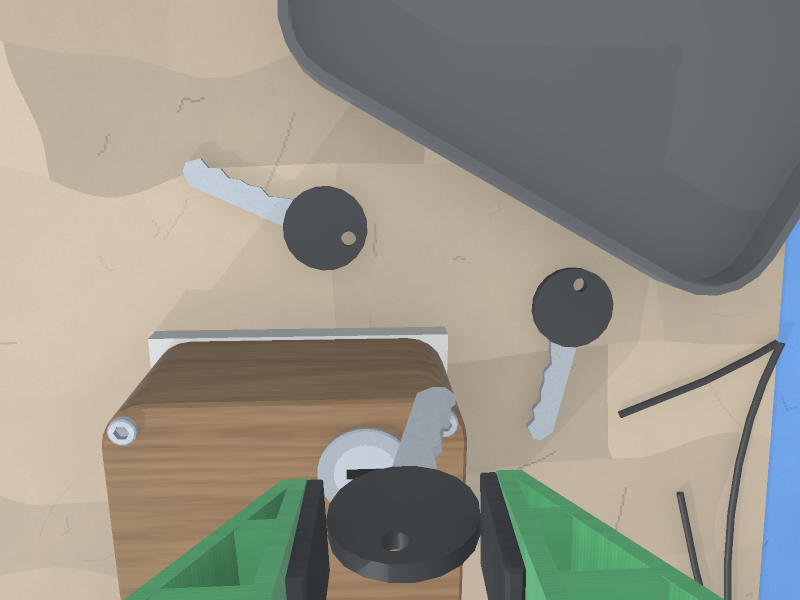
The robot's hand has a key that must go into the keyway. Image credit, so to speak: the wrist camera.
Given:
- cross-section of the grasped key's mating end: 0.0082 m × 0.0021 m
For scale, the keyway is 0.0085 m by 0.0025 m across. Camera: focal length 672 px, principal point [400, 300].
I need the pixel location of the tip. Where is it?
[439, 391]

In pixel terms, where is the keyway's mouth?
[365, 473]

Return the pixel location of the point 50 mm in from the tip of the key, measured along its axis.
[391, 563]

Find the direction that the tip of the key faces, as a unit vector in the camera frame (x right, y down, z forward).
[0.19, -0.35, 0.92]

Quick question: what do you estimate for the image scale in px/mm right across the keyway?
4.5

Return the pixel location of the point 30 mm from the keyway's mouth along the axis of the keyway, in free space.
[368, 560]

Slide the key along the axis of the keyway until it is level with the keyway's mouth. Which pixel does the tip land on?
[435, 380]

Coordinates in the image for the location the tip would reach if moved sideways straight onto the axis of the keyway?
[366, 489]

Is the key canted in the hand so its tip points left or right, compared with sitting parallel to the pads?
right

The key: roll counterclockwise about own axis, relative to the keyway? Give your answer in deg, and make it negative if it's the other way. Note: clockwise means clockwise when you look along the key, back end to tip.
3

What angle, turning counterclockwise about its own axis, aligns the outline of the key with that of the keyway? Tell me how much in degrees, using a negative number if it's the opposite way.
-3

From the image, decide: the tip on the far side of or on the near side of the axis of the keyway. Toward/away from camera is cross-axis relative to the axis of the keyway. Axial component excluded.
near side

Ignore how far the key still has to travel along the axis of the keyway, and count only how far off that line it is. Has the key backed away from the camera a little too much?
No

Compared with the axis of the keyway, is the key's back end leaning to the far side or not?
yes

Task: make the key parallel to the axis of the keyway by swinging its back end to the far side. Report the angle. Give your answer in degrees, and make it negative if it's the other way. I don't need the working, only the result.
-3

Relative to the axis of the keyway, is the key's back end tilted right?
no

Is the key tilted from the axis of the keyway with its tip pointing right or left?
right
